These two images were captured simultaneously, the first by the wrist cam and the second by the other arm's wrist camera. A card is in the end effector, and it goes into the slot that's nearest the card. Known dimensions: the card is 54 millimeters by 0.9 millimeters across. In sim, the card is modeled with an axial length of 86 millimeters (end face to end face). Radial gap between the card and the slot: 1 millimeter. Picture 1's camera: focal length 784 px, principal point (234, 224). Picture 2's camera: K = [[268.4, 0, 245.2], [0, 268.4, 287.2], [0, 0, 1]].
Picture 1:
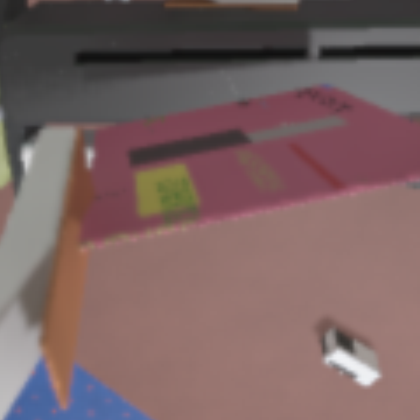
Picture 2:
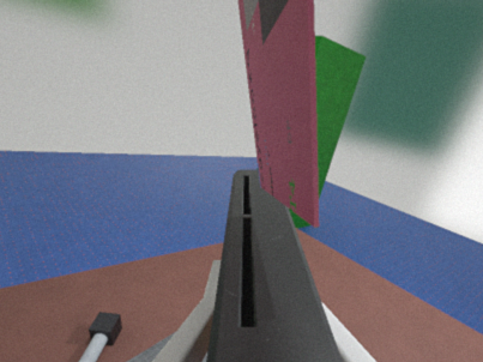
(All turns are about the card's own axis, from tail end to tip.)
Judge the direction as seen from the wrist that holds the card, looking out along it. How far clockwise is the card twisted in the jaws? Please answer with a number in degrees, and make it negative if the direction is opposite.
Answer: -9
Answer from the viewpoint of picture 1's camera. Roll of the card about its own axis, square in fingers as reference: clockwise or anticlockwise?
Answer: Anticlockwise
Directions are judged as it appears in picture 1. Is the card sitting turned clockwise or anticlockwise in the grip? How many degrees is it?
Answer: 9 degrees anticlockwise
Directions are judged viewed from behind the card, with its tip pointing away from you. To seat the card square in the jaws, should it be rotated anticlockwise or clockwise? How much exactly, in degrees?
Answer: 9 degrees clockwise
